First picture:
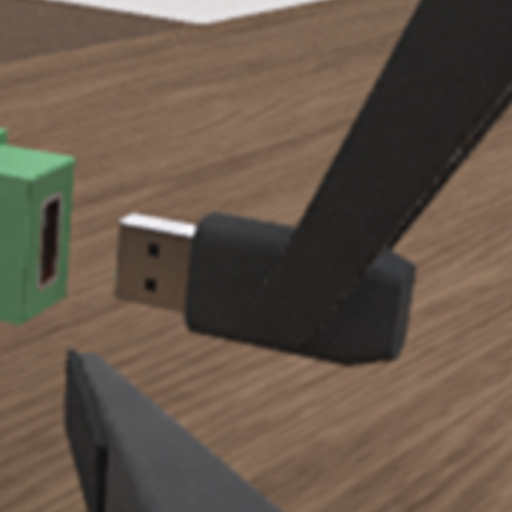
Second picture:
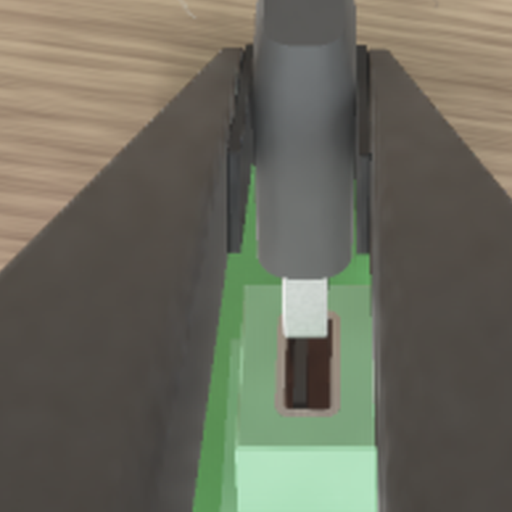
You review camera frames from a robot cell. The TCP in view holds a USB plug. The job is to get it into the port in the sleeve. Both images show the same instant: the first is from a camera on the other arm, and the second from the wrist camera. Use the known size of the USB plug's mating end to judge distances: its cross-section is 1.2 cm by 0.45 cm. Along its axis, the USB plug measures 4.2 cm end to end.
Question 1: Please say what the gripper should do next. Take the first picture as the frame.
It's lined up and straight, so slide it straight in.

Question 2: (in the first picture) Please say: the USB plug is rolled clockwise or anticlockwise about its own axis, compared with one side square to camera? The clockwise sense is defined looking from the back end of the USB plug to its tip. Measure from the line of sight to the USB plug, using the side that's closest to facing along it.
anticlockwise

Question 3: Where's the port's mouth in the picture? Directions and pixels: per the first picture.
[49, 241]

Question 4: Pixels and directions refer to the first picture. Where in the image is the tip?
[122, 256]

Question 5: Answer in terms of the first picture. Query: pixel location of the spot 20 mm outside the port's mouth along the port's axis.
[173, 266]

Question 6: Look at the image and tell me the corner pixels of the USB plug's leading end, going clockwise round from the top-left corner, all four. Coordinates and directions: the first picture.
[118, 220], [131, 213], [125, 290], [112, 299]

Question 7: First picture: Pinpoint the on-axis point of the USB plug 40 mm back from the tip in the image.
[392, 310]

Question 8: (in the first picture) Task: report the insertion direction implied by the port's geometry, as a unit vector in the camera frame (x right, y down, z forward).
[-0.86, -0.22, 0.46]

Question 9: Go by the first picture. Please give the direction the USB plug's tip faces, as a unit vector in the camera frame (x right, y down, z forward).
[-0.86, -0.22, 0.46]

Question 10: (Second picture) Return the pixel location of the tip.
[306, 292]

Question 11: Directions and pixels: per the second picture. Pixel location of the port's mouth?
[308, 362]

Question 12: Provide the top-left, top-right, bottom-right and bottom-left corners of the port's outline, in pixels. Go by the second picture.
[286, 317], [332, 317], [331, 410], [283, 409]

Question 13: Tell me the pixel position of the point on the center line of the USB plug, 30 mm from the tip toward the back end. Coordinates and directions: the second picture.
[305, 88]

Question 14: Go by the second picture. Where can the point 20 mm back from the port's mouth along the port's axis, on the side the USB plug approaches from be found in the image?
[307, 242]

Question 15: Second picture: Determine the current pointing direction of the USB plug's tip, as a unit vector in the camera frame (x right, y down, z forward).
[-0.02, 0.72, 0.69]

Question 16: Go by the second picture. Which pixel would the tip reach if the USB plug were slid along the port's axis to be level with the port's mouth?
[307, 361]

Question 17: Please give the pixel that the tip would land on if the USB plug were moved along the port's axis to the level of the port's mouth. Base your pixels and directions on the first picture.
[50, 241]

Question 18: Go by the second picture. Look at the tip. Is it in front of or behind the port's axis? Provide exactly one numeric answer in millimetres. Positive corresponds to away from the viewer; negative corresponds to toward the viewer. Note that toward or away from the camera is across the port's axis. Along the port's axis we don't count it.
+0.1
